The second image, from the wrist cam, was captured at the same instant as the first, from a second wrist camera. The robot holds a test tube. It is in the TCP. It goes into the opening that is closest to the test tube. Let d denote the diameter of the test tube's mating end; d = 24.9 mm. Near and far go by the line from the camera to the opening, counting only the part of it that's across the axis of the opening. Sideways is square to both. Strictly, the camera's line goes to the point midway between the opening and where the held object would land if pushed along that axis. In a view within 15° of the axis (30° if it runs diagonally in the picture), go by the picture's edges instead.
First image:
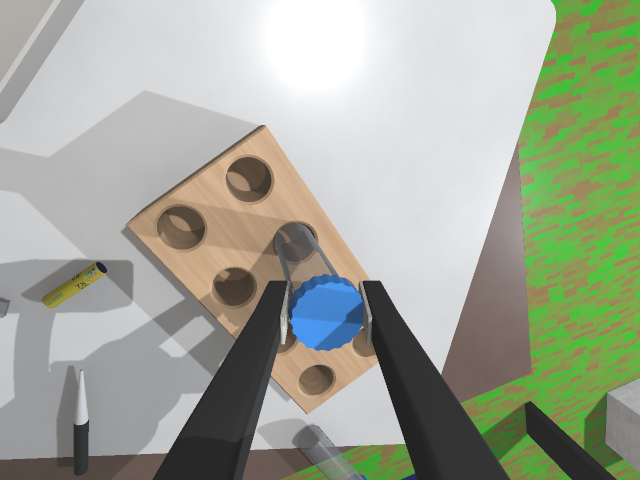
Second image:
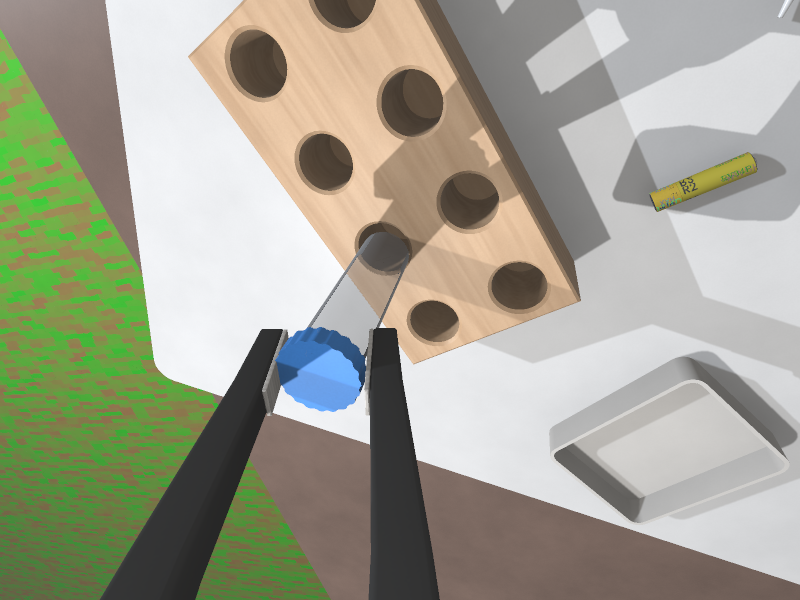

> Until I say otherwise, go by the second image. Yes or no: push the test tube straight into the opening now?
No. Shift the test tube 0.23 cm left and 0.11 cm towards the camera. Then push it straight in.
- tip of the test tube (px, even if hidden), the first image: (293, 240)
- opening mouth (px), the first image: (295, 243)
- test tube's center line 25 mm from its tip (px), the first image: (299, 253)
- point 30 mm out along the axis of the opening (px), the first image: (304, 258)
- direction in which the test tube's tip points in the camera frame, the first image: [-0.21, -0.31, 0.93]
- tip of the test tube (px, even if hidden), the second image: (385, 253)
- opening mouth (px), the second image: (383, 249)
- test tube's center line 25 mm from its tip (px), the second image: (373, 275)
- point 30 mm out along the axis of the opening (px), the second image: (366, 276)
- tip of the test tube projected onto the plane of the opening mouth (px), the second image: (385, 253)
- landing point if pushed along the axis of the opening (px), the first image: (293, 240)
